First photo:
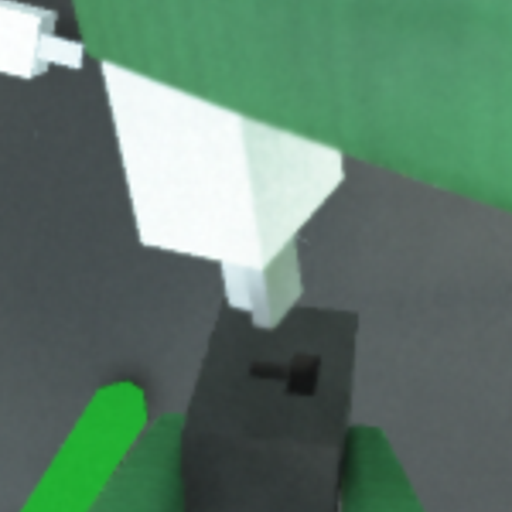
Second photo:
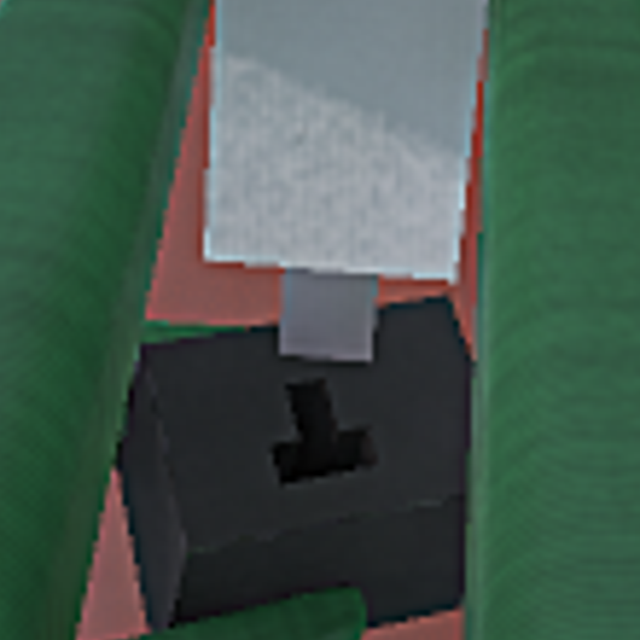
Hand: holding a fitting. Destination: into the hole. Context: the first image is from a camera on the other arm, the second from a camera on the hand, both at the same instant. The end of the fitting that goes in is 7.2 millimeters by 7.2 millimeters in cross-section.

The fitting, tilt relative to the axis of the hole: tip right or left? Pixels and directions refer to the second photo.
right
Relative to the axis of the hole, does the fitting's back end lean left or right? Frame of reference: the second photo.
left
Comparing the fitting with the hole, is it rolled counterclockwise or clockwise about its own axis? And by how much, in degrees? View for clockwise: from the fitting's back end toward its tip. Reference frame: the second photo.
clockwise, 21 deg
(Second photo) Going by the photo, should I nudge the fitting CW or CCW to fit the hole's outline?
Nudge it 21° CCW.
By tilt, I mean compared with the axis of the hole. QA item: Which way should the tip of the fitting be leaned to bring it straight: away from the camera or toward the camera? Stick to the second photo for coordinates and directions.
The tip should be leaned 5° away from the camera.
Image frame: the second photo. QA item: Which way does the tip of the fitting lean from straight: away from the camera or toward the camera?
The tip leans 5° toward the camera.
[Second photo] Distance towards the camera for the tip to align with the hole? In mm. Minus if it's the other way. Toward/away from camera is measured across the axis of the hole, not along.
2.8
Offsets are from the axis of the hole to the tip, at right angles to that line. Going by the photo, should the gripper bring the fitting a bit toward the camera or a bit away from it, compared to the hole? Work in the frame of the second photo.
A bit toward the camera, 2.8 mm.
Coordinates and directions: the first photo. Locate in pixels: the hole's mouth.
x=284, y=372
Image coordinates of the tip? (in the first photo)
x=260, y=306
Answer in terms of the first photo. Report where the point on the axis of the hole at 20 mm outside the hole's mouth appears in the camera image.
x=290, y=228
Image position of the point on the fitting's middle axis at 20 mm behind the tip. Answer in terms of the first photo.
x=236, y=158
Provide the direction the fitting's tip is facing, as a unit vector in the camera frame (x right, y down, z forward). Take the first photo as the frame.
[0.10, 0.82, 0.56]
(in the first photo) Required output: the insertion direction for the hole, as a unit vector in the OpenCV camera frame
[-0.05, 0.85, 0.52]
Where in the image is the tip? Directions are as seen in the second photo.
x=328, y=323
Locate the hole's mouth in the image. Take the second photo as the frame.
x=317, y=427
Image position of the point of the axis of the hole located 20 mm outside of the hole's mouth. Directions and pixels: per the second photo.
x=361, y=268
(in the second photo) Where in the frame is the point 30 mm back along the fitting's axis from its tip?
x=352, y=24
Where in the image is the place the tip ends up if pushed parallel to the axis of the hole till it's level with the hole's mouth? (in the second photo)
x=310, y=392
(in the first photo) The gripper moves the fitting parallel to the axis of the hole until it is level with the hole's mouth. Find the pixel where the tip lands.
x=258, y=368
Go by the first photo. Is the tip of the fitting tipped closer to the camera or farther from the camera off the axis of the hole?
farther
